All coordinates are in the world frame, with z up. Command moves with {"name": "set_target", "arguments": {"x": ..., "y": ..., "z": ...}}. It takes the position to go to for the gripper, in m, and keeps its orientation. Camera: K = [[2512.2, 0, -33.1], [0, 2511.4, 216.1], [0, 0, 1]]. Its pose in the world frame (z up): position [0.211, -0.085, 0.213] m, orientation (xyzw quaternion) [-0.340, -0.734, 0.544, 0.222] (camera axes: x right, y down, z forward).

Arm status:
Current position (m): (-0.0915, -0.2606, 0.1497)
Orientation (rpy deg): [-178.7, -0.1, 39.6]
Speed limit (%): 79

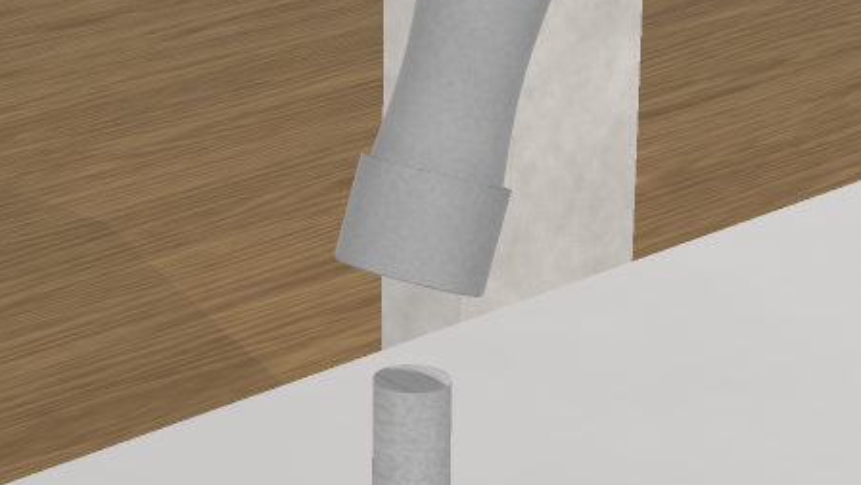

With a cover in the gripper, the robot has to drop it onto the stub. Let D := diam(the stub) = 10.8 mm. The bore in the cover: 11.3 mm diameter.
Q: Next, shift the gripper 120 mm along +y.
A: {"name": "set_target", "arguments": {"x": -0.0915, "y": -0.1406, "z": 0.1497}}
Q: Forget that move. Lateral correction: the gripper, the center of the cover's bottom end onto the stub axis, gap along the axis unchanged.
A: {"name": "set_target", "arguments": {"x": -0.0865, "y": -0.2566, "z": 0.1497}}
